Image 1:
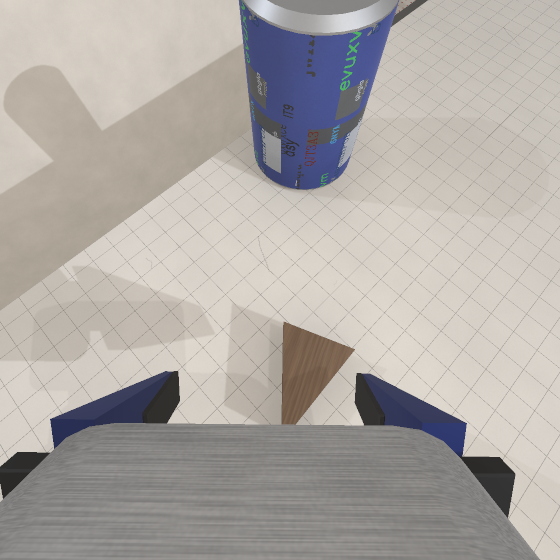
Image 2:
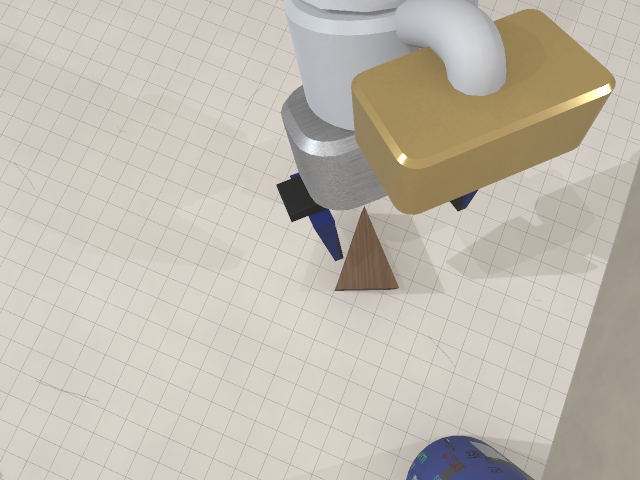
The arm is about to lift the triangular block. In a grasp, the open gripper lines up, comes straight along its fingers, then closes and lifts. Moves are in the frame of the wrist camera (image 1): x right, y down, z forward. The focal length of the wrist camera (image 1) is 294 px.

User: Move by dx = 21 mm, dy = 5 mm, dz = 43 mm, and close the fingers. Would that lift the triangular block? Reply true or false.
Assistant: true

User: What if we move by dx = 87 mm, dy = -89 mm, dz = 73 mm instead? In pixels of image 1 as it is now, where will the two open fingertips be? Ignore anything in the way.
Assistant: (347, 213) and (457, 215)
